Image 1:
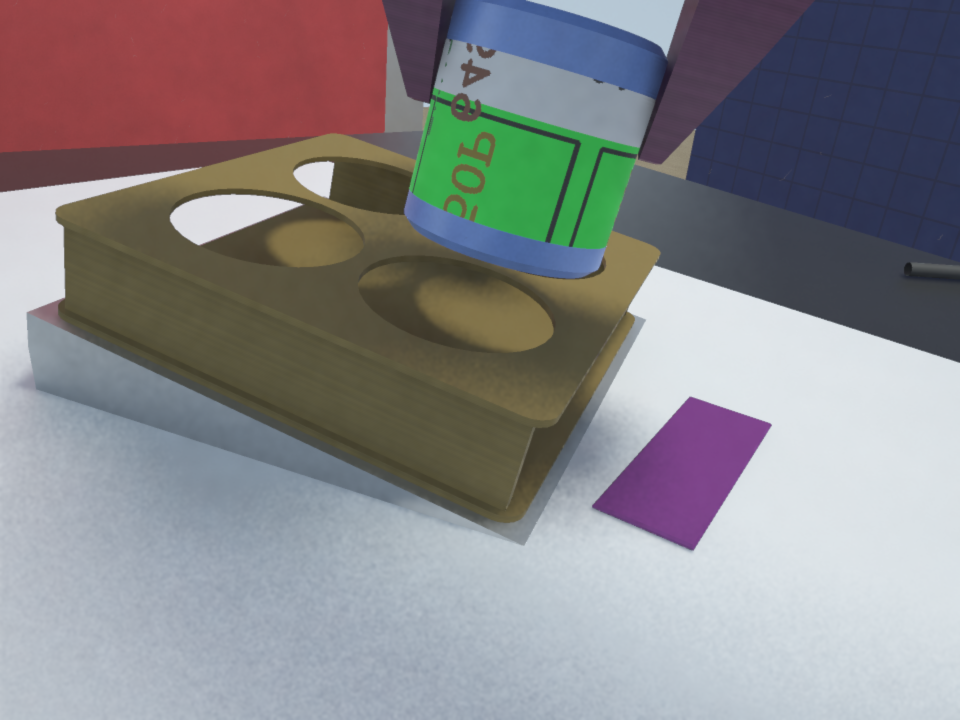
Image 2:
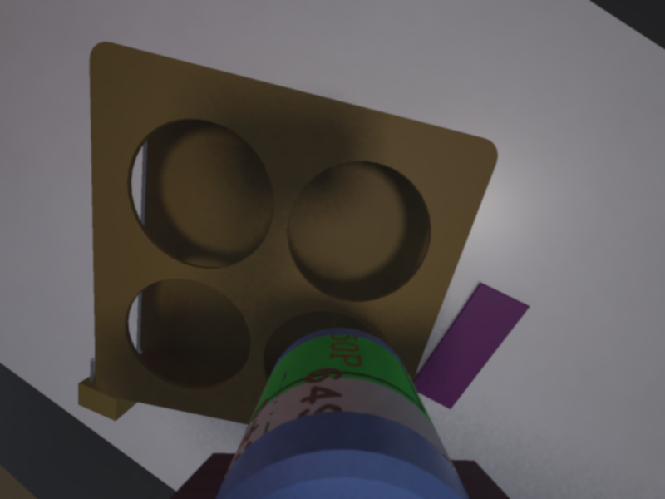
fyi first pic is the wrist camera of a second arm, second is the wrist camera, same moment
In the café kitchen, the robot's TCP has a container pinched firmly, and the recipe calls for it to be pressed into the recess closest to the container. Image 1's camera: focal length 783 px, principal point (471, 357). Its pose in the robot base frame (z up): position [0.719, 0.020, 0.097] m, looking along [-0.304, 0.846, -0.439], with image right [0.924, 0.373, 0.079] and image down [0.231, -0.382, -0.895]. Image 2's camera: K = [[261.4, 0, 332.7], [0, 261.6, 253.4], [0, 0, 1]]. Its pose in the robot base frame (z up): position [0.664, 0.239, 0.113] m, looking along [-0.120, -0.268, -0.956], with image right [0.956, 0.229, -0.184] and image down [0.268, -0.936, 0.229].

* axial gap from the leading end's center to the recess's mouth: 14 mm

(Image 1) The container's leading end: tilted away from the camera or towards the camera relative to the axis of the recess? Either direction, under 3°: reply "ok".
towards

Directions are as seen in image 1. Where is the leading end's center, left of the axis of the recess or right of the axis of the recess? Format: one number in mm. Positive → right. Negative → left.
6
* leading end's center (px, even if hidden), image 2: (339, 392)
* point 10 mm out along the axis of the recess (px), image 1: (468, 259)

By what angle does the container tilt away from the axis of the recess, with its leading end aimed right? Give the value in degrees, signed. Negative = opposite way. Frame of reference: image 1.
-1.3
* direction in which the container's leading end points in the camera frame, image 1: [-0.27, 0.91, 0.33]
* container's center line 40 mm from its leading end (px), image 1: (554, 57)
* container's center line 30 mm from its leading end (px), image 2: (341, 487)
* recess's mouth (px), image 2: (323, 366)
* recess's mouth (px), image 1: (458, 299)
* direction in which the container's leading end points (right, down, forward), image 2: [0.01, -0.10, 0.99]
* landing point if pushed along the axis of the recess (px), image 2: (339, 362)
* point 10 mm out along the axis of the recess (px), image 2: (321, 387)

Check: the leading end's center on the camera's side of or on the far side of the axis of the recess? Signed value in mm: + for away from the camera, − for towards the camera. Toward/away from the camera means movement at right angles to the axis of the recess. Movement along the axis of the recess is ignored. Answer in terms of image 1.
2

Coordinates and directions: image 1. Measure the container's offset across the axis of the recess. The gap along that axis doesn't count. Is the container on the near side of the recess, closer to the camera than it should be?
No
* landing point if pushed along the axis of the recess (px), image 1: (484, 303)
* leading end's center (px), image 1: (499, 245)

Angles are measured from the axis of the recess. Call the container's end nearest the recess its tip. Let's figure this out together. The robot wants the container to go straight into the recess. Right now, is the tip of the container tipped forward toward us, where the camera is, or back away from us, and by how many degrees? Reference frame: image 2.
Back away from us, 9.8 degrees.

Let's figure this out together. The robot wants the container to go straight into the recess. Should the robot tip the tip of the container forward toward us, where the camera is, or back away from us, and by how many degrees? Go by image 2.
Forward toward us, 9.8 degrees.
